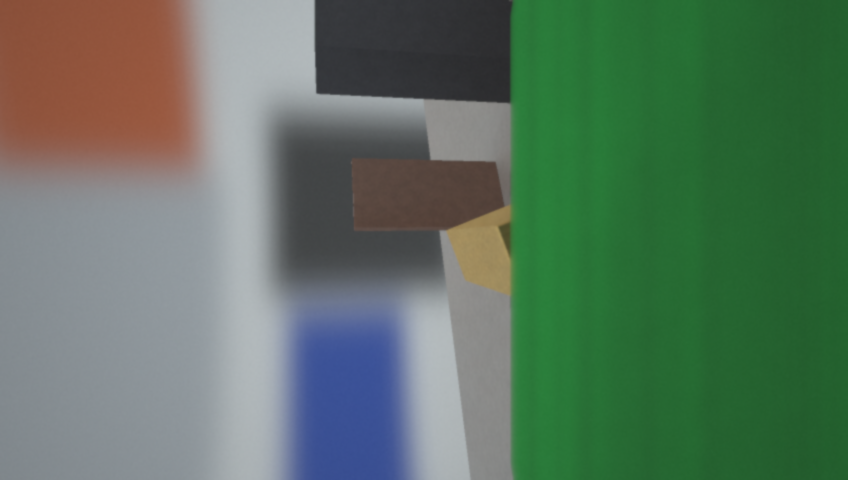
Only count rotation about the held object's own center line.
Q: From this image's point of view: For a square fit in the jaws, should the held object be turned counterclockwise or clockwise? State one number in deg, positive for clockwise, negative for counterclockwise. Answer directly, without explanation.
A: 22
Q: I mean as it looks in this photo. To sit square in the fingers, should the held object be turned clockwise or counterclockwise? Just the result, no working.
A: Clockwise
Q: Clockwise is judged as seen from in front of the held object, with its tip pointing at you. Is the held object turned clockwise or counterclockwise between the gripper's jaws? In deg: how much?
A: Clockwise, 22 degrees
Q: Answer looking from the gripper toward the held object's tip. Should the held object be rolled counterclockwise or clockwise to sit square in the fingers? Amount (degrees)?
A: Clockwise, 22 degrees
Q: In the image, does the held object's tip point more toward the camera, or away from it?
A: Away
